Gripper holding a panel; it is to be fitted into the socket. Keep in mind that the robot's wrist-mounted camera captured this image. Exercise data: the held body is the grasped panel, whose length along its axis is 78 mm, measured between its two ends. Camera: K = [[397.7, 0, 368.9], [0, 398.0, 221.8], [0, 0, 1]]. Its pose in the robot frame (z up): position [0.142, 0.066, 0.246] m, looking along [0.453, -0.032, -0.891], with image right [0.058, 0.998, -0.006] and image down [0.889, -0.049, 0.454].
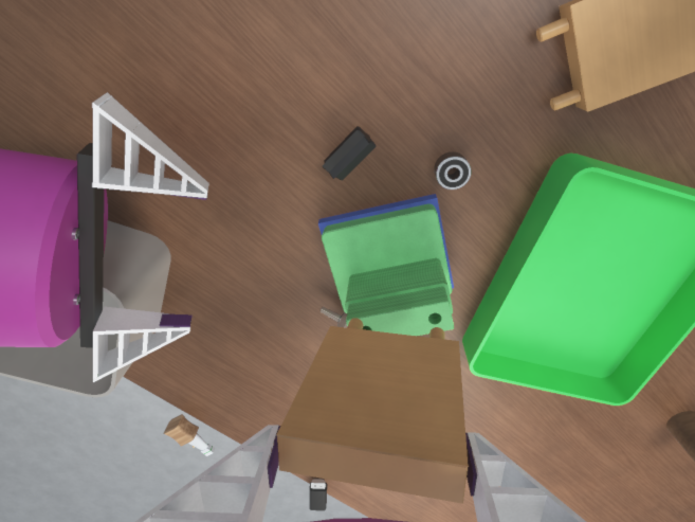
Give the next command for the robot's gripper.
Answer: Tilt the panel's rear end 8 degrees to the right and 5 degrees further from the camera, pivoting on its tip. Roll it 14 degrees anticlockwise, as seen from its rear end. Move the panel 2 mm to the right and 16 mm further from the camera. Then push it straight in.
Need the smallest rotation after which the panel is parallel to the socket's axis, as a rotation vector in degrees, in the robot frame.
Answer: [-8, 5, -1]
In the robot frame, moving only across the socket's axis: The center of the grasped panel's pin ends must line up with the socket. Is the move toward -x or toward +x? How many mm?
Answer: +x, 16 mm
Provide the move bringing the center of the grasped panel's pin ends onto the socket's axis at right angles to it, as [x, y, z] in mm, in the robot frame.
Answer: [15.9, 2.4, 1.7]
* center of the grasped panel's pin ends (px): (396, 328)
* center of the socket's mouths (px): (399, 325)
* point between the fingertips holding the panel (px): (372, 438)
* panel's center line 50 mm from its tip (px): (381, 401)
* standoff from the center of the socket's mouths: 25 mm
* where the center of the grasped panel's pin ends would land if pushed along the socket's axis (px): (394, 300)
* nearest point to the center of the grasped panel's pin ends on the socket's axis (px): (402, 354)
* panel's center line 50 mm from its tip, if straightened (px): (400, 411)
